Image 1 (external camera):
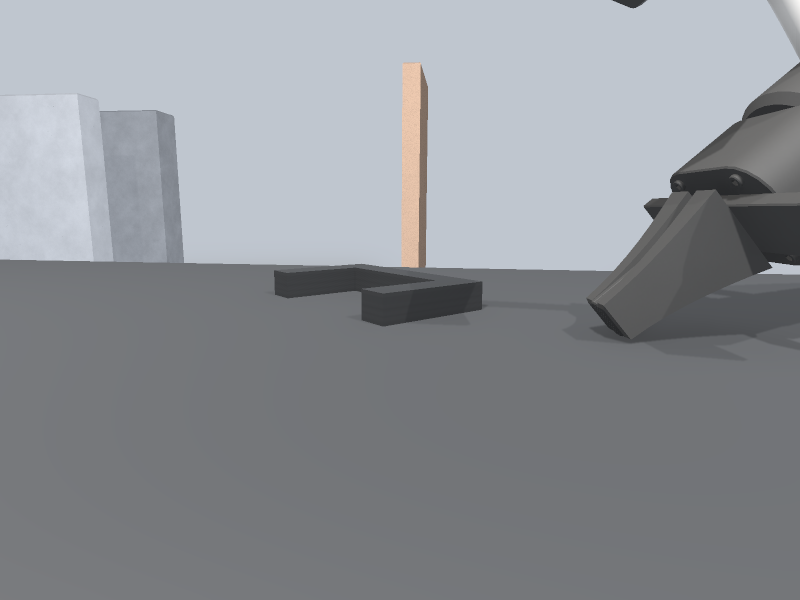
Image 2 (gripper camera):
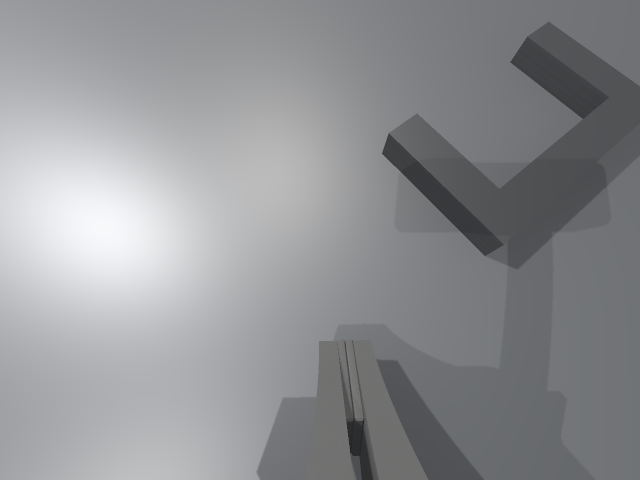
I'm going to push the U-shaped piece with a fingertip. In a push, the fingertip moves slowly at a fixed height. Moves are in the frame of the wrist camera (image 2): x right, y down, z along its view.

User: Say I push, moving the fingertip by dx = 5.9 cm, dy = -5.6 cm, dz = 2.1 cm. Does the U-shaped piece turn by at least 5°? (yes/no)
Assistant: no

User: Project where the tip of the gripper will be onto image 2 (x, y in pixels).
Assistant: (486, 198)

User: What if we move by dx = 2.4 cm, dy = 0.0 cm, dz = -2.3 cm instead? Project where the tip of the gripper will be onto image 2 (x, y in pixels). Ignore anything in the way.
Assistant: (439, 387)

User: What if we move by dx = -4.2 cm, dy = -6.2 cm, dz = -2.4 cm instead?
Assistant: (193, 157)
